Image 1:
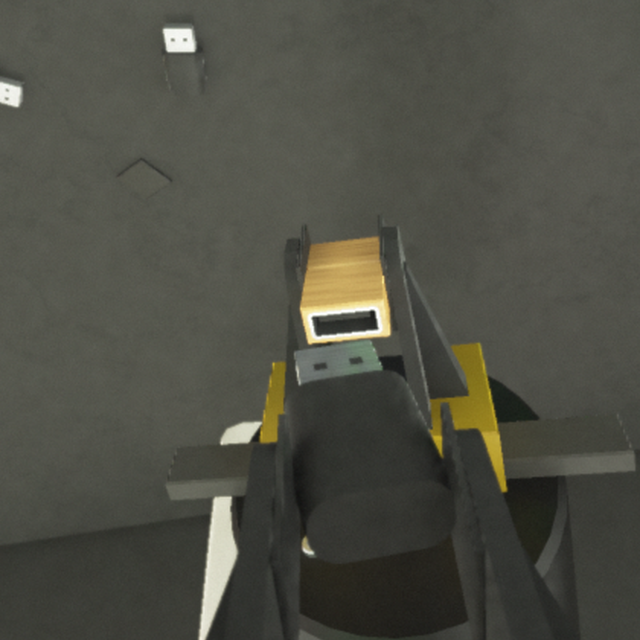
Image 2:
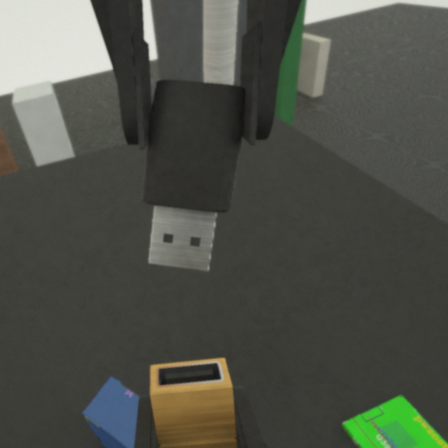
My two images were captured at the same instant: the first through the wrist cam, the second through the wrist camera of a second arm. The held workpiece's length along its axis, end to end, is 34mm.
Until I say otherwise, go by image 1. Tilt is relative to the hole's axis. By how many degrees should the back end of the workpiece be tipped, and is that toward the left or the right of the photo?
11°, toward the left.
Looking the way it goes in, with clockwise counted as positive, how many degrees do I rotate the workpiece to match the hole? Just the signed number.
-5
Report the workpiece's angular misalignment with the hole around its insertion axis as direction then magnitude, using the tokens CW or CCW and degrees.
CW 5
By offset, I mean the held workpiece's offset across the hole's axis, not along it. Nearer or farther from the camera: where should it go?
farther
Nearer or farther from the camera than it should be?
nearer
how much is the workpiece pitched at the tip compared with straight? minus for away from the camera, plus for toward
-11°
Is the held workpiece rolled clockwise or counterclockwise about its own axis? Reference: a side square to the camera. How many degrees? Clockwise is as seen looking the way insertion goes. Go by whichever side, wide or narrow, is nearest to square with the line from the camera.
9° clockwise
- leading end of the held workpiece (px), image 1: (334, 357)
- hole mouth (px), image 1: (345, 323)
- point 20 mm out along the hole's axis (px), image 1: (339, 401)
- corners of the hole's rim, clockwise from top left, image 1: (310, 315), (375, 308), (379, 330), (315, 336)
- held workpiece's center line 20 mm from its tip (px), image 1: (357, 438)
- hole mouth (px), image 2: (188, 374)
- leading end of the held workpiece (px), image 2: (178, 264)
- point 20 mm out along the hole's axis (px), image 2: (177, 285)
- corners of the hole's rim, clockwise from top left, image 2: (158, 368), (217, 362), (221, 379), (158, 386)
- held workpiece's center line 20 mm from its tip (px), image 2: (190, 165)
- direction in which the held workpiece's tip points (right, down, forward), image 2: [-0.10, 0.98, 0.19]
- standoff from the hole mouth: 20.0 mm
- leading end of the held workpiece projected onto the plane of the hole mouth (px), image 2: (188, 346)
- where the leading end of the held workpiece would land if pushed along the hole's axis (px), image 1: (340, 283)
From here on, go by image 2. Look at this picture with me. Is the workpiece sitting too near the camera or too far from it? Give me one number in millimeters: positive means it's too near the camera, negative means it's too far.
-8.5 mm
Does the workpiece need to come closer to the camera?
Yes.
